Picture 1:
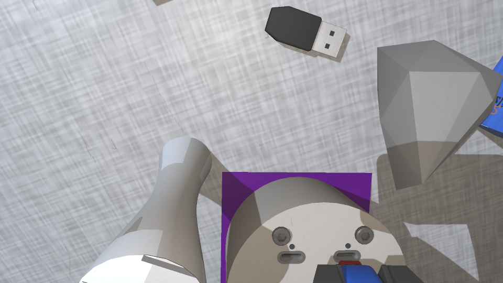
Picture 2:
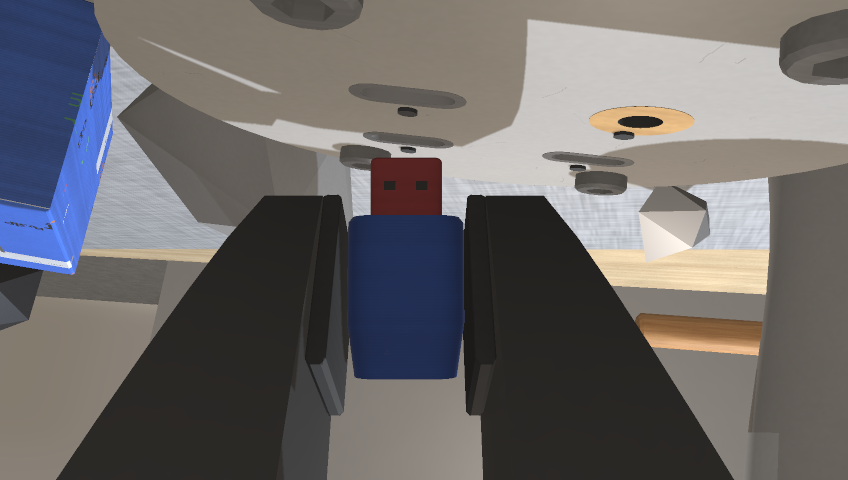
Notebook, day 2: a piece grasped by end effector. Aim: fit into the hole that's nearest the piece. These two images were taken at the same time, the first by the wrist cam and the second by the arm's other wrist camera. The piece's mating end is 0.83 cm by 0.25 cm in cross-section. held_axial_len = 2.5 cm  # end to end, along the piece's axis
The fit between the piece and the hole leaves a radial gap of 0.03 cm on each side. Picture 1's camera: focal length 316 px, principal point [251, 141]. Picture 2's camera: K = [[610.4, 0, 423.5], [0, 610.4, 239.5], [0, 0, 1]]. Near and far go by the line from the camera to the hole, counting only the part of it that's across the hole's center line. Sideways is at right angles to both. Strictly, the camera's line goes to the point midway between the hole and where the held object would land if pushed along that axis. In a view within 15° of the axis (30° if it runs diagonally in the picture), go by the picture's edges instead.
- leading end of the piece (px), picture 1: [349, 263]
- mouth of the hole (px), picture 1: [347, 256]
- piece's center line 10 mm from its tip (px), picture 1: [357, 278]
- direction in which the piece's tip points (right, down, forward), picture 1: [0.02, -0.14, 0.99]
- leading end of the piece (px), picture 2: [406, 159]
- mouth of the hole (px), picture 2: [408, 140]
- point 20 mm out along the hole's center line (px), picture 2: [390, 307]
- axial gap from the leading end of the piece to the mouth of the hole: 2.6 mm
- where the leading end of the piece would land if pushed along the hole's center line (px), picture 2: [408, 137]
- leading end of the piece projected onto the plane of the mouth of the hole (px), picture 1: [346, 259]

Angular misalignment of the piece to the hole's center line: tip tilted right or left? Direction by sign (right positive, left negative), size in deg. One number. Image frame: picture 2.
-6

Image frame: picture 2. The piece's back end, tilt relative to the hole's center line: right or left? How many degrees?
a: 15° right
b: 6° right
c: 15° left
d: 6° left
b

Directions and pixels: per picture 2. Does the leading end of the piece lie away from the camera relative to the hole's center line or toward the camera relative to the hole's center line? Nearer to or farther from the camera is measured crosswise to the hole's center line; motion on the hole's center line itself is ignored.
toward

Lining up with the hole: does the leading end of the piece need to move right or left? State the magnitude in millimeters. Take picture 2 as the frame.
0.0 mm

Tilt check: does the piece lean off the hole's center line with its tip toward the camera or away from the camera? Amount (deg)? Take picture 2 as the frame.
1° away

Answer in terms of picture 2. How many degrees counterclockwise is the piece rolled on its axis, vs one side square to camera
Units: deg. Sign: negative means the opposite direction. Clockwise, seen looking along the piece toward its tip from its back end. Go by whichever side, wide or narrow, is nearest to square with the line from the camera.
2

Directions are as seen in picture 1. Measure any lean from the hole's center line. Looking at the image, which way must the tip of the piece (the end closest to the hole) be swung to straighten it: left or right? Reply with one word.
left

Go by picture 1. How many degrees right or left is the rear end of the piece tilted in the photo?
5° left.
